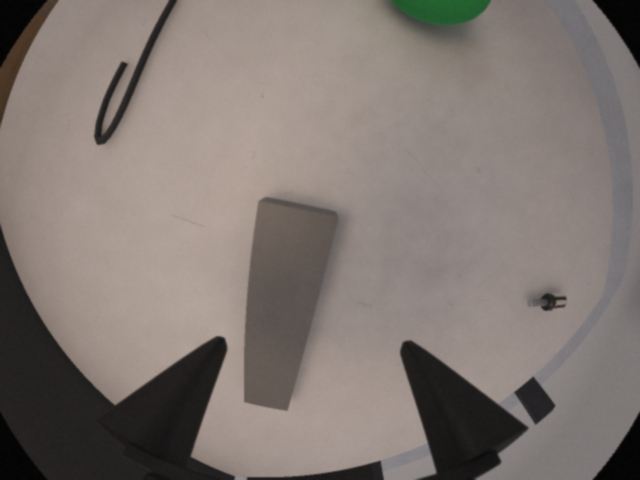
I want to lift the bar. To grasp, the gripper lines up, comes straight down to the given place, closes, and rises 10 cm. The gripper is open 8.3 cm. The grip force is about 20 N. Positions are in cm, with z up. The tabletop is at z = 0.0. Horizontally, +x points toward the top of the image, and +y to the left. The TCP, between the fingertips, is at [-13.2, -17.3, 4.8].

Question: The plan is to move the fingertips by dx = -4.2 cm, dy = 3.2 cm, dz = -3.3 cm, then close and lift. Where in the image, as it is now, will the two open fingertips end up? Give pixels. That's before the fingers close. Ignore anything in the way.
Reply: [213, 349] and [329, 358]

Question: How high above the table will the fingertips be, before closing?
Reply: 1.5 cm

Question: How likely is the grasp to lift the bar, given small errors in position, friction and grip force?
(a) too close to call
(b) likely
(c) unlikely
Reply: a
